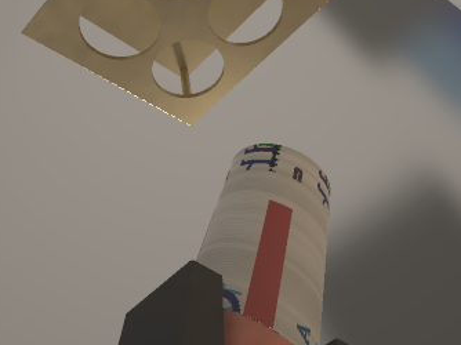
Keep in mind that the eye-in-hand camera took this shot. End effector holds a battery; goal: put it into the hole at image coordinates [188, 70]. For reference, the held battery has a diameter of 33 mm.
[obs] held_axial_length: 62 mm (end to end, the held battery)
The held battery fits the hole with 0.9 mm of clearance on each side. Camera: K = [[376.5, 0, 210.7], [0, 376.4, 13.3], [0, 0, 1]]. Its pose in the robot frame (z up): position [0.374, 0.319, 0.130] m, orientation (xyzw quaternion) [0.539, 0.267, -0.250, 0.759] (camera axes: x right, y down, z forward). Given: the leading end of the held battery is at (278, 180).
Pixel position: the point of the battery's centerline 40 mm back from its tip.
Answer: (249, 313)
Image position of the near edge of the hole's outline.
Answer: (180, 41)
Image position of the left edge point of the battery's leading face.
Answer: (232, 174)
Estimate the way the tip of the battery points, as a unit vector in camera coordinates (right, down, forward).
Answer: [0.33, -0.44, 0.84]
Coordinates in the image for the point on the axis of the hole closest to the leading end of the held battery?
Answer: (207, 193)
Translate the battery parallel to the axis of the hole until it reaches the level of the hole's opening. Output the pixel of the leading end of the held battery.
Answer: (237, 62)
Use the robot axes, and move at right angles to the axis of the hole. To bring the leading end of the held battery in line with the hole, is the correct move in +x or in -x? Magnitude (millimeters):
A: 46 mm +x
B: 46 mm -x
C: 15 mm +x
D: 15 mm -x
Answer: D
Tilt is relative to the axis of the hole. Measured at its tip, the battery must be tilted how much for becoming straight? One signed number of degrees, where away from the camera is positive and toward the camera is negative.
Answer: -8°
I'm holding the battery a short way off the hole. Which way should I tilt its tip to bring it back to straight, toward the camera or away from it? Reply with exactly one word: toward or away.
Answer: toward
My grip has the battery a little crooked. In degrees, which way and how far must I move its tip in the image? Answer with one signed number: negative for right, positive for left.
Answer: 26°
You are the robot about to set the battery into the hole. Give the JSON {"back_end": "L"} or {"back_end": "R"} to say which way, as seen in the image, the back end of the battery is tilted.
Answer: {"back_end": "L"}
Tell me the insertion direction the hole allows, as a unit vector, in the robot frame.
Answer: [-0.32, -0.95, 0.00]
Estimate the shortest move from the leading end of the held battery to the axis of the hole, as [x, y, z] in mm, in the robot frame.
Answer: [-15.2, 5.1, 17.7]
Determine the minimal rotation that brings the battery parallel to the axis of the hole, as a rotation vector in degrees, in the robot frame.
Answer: [-16, 6, -21]
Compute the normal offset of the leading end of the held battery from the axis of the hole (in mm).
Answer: 24 mm
